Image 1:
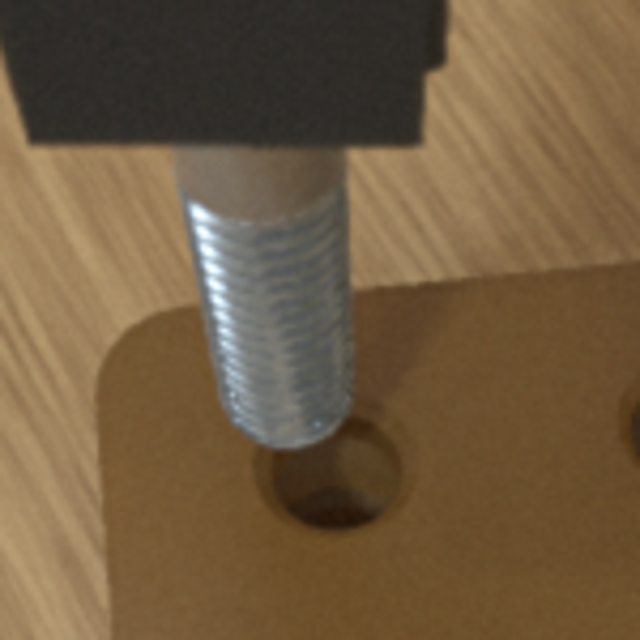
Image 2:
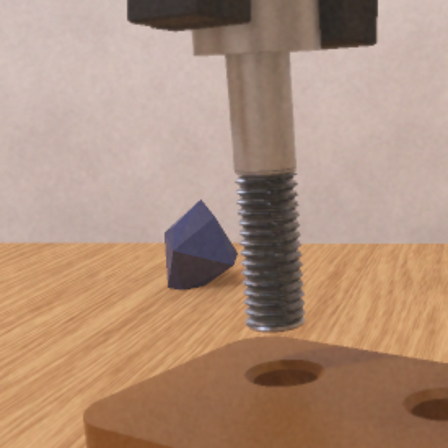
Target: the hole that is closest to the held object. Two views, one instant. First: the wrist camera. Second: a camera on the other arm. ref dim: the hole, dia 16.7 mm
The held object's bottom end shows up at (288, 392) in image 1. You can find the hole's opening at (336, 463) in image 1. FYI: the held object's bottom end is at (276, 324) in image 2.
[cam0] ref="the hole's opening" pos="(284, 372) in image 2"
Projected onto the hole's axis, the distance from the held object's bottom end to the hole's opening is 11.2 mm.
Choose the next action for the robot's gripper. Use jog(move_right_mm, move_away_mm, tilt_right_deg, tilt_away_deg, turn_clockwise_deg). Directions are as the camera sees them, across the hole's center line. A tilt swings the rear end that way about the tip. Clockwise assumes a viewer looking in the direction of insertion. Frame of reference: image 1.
jog(5.2, -3.7, 1, 0, 0)
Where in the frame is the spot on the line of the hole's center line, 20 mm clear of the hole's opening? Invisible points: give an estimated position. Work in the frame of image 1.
(332, 375)
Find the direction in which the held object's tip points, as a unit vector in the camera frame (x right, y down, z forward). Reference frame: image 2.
[0.05, 0.96, 0.27]
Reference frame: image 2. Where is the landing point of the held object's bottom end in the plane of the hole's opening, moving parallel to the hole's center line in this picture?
(278, 365)
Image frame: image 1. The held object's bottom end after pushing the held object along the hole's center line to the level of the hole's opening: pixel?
(292, 440)
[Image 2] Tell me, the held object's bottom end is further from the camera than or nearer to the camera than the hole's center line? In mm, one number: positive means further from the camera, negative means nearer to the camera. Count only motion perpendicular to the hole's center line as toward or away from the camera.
6.1
